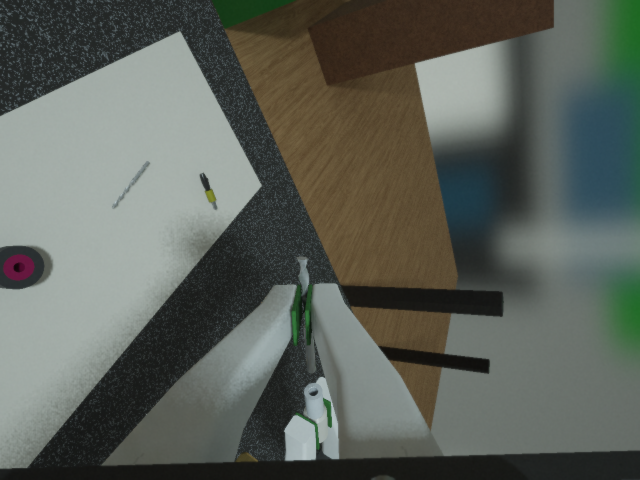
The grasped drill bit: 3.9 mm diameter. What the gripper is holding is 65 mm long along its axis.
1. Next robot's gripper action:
It's lined up and straight, so guide it straight in.
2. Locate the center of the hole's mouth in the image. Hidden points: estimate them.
[313, 391]
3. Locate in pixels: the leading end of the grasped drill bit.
[311, 370]
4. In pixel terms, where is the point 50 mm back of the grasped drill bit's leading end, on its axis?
[304, 289]
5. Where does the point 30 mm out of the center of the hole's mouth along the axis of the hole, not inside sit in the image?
[309, 352]
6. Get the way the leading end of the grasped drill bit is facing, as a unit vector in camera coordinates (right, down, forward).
[0.02, 0.80, 0.59]
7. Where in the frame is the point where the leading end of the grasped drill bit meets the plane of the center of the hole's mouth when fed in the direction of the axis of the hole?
[313, 391]
